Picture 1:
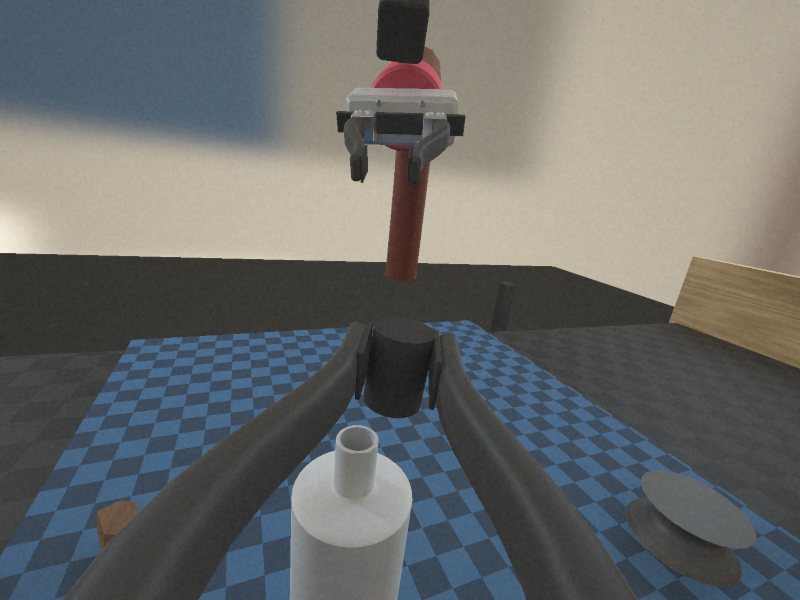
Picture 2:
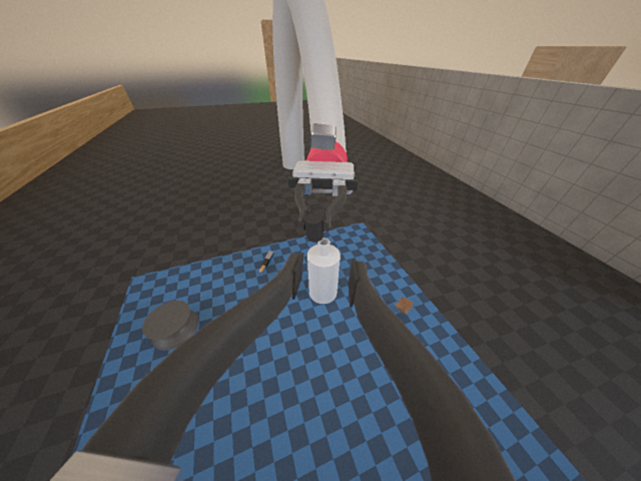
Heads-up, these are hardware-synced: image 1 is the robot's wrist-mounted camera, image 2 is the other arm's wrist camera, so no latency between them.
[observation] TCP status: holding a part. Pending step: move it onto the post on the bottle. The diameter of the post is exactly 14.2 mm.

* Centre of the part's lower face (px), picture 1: x=391, y=400
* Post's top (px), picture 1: x=357, y=438
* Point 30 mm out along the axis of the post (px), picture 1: x=364, y=357
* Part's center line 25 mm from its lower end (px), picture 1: x=404, y=333
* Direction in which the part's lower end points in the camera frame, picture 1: [-0.16, 0.94, 0.32]
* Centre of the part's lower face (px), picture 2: x=315, y=236
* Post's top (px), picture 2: x=323, y=241
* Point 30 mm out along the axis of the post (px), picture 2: x=324, y=222
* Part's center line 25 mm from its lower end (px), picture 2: x=313, y=219
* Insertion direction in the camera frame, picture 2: [0.00, 0.75, 0.66]
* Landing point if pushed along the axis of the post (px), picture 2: x=315, y=244
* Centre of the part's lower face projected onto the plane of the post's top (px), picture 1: x=388, y=430

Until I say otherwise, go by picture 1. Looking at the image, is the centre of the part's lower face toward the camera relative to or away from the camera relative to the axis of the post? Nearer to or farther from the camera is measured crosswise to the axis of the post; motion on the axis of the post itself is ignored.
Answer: Away

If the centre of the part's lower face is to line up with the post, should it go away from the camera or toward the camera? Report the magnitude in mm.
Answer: Toward, 5.5 mm
